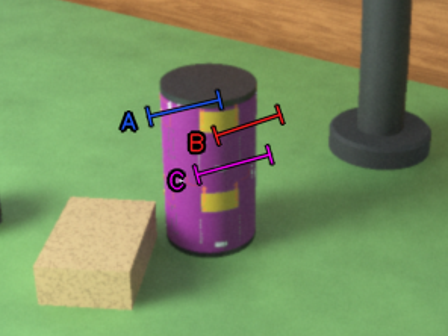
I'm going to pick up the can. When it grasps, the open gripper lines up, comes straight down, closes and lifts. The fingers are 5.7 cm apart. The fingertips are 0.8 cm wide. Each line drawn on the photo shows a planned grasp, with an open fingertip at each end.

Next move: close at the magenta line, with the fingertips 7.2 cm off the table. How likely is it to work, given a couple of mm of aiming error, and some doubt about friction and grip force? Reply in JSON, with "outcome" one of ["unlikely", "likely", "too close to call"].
{"outcome": "unlikely"}
